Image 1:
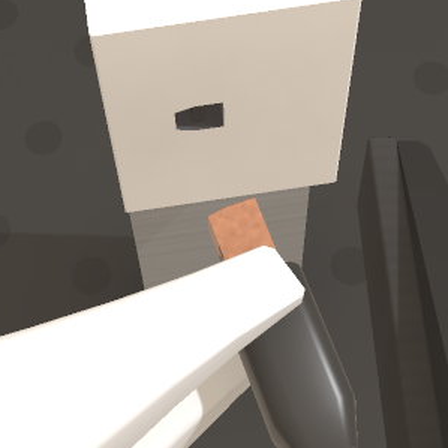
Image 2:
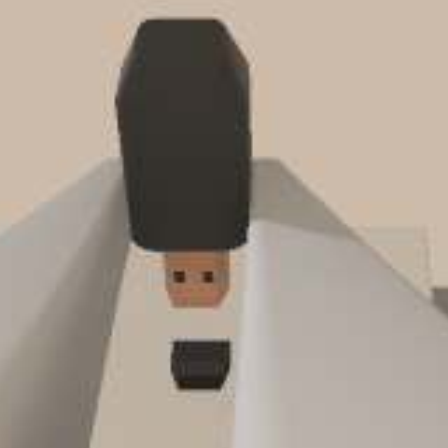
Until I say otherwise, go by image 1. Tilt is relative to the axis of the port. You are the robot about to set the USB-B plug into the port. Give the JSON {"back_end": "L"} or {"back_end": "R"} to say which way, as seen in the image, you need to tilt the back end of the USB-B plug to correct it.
{"back_end": "L"}
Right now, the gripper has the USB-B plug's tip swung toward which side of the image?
Left
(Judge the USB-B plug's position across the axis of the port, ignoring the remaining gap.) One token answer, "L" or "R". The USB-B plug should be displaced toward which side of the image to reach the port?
L
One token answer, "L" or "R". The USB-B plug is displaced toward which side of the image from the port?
R
